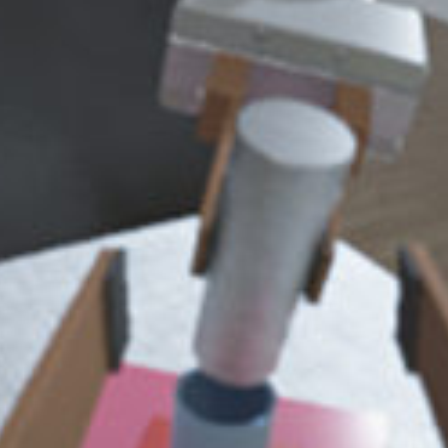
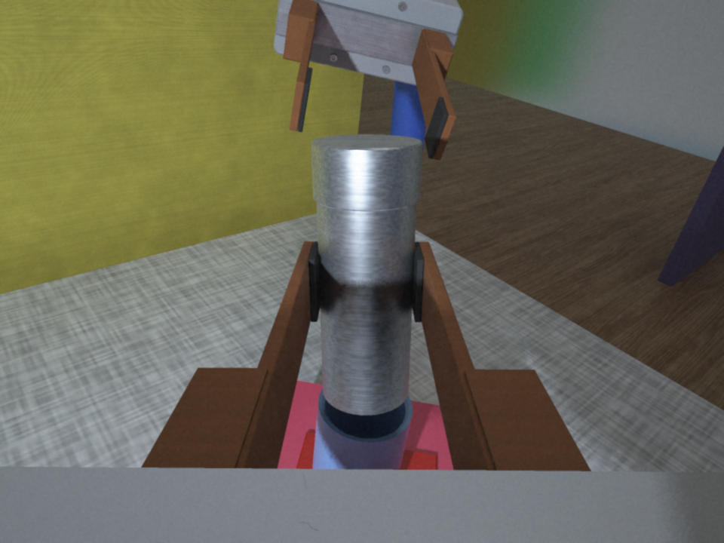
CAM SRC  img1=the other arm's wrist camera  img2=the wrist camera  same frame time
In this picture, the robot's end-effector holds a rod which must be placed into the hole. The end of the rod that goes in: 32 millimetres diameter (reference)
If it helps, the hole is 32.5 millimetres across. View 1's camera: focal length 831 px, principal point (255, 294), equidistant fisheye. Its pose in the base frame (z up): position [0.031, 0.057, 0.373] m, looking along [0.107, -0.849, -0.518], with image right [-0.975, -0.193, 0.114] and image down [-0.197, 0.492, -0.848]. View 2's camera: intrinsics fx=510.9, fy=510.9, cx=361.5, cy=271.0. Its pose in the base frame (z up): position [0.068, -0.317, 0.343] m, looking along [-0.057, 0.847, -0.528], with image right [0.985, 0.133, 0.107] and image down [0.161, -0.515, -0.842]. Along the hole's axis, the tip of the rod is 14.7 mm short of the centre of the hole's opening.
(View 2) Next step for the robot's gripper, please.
Swing the rod's upper end 7.2° to the right and 9.9° nearer to the camera, pivoting on its bottom. Shift the rod 0.0009 m to the right and 0.0065 m further from the camera. Then push it straight in.
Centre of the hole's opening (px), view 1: (225, 394)
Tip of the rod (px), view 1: (236, 350)
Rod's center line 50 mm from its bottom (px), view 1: (266, 240)
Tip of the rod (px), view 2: (365, 388)
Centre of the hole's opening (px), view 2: (365, 403)
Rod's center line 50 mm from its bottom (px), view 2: (366, 262)
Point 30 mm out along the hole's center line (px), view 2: (374, 346)
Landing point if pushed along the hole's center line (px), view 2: (361, 415)
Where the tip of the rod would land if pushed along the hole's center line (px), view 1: (232, 383)
